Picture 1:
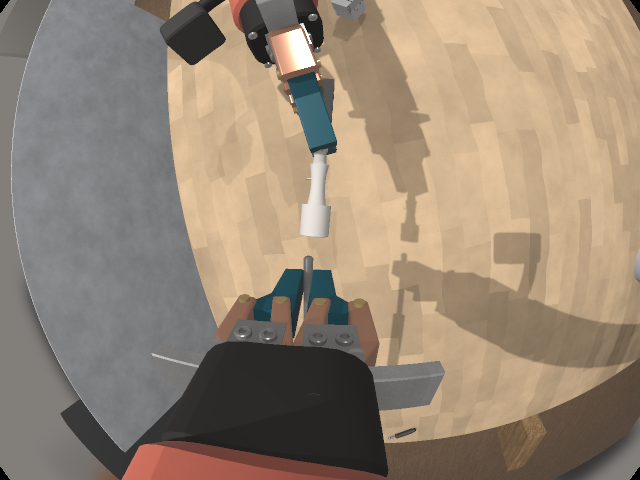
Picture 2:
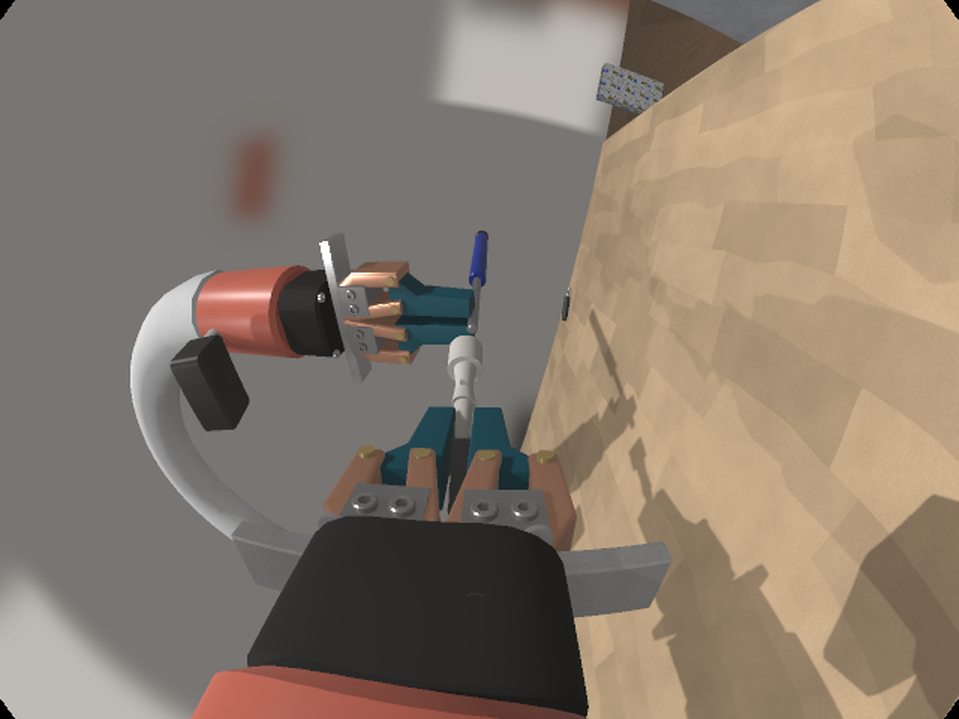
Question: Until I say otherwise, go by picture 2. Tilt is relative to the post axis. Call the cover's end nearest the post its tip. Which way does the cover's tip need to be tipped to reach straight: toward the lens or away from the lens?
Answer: Away from the lens, by 2.8°.

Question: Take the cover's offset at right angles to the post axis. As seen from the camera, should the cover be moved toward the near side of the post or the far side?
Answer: near

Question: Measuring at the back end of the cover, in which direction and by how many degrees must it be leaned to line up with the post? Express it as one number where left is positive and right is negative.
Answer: +2.4°

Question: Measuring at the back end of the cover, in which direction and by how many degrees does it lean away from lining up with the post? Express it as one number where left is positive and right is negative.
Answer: -2.4°

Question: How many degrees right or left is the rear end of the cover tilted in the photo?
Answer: 2.4° right.

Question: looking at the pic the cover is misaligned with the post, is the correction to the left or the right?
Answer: to the right

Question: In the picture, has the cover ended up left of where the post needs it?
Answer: Yes

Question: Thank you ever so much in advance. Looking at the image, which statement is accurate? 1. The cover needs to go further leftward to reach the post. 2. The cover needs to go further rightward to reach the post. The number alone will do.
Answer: 2
